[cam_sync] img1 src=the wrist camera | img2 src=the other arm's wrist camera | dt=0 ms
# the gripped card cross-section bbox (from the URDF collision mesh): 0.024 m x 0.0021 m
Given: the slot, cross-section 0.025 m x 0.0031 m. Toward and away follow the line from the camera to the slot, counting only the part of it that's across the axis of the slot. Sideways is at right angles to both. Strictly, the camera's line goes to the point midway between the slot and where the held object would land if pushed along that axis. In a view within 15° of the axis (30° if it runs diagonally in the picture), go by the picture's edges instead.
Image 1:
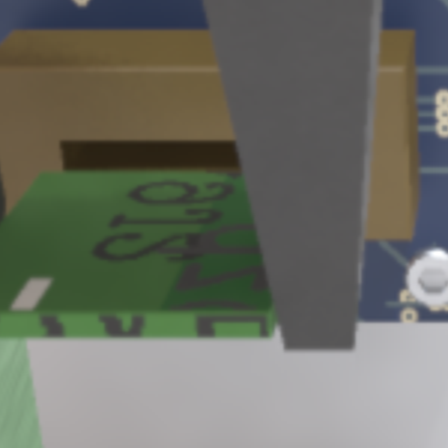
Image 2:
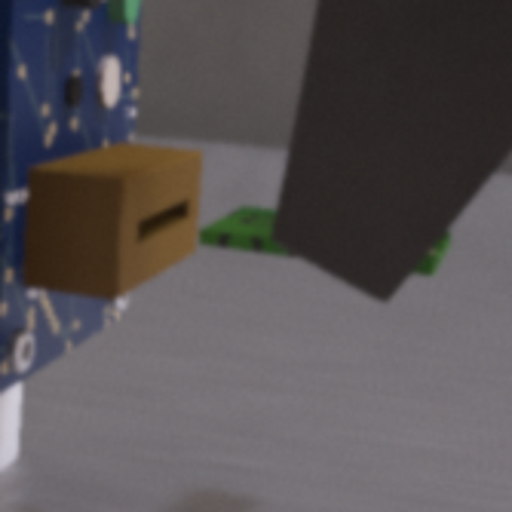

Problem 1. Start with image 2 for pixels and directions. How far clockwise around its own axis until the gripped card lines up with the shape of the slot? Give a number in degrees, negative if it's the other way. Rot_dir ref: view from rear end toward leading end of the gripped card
0

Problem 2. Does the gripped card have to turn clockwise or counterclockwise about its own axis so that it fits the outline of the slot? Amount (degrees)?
0°
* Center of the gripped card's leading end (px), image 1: (181, 182)
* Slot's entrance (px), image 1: (198, 157)
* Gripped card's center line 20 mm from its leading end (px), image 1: (135, 265)
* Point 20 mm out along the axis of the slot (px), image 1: (157, 233)
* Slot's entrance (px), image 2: (164, 219)
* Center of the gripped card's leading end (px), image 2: (221, 224)
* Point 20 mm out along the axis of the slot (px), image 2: (299, 237)
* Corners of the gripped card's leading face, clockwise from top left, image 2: (199, 229), (242, 205), (241, 219), (198, 244)
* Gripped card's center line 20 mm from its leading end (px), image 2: (359, 241)
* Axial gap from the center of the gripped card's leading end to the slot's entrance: 8.6 mm
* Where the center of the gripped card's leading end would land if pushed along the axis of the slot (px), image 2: (164, 216)
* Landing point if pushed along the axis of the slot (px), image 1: (198, 152)
